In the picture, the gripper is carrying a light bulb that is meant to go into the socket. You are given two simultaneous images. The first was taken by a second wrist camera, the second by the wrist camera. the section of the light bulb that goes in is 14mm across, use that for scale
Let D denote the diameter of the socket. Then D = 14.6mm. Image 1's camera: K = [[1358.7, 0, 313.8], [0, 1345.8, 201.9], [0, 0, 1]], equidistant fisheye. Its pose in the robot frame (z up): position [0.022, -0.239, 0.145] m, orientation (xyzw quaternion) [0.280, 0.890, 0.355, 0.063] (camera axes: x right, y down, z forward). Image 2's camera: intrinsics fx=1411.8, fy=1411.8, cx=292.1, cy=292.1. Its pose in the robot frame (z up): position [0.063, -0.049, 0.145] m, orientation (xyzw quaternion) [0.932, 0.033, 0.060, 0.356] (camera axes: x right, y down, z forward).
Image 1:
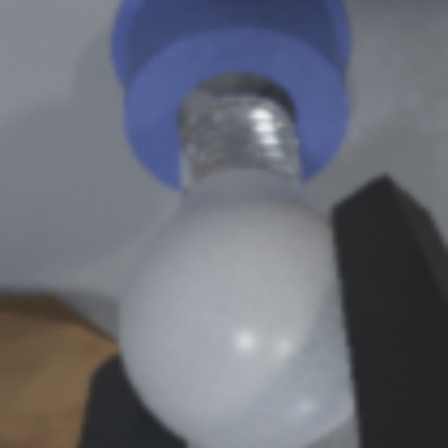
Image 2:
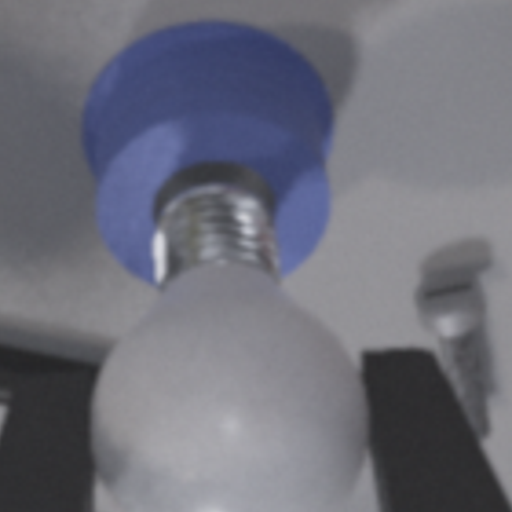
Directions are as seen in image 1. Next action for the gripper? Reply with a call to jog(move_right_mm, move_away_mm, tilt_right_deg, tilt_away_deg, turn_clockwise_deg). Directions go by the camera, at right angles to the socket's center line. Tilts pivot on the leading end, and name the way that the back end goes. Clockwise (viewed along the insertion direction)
jog(0.0, 0.0, 0, 0, 0)
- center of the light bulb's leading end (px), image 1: [237, 136]
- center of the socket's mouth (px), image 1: [236, 119]
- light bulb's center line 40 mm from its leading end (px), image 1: [257, 393]
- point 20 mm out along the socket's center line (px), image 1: [245, 231]
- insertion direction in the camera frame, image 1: [-0.09, -0.67, 0.74]
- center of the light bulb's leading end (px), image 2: [215, 229]
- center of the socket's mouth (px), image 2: [214, 210]
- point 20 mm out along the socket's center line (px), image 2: [223, 328]
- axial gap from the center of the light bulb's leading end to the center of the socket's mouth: 3 mm
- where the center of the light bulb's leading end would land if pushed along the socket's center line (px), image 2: [214, 211]
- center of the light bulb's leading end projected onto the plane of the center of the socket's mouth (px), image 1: [236, 119]
